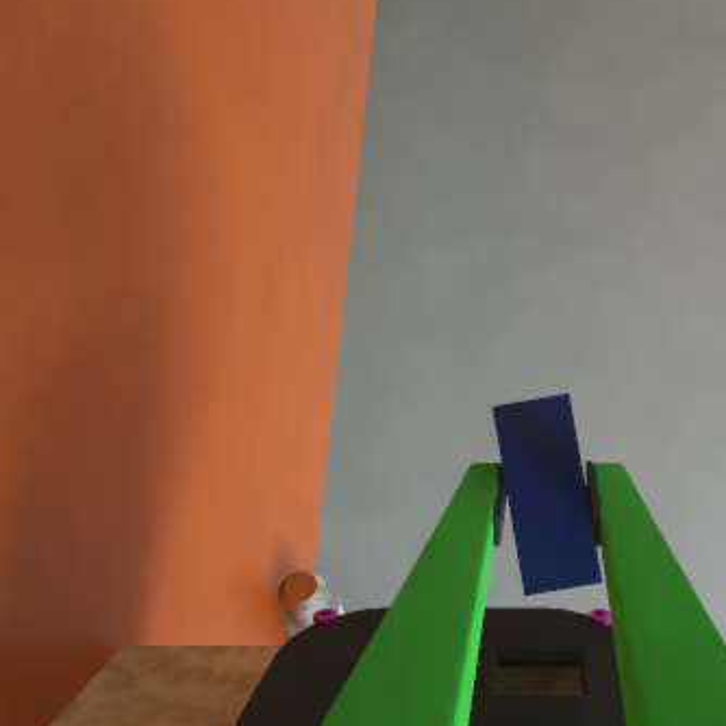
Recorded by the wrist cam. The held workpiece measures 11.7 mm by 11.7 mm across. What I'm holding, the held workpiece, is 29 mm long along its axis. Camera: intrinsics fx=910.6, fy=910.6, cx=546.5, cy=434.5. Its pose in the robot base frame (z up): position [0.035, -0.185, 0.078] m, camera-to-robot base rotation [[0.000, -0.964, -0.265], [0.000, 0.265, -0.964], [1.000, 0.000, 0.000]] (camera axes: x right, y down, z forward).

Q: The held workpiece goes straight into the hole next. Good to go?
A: No. Tilt the held workpiece's rear end 10° right and 18° to the near side, pivoting on its tip. Shift the held workpiece 4 mm left and 3 mm to the near side. Then guide it straight in.
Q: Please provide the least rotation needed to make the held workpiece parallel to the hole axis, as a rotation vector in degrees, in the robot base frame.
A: [0, -10, 18]
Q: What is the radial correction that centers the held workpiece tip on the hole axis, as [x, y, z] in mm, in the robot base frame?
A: [0.0, 3.1, -4.0]
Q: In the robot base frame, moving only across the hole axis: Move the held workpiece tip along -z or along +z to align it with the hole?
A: -z
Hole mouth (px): (537, 669)
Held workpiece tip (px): (563, 584)
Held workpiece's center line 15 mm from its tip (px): (547, 488)
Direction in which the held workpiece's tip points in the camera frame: [0.17, 0.98, -0.04]
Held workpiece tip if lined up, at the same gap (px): (537, 593)
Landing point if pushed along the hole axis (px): (563, 659)
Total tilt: 20°
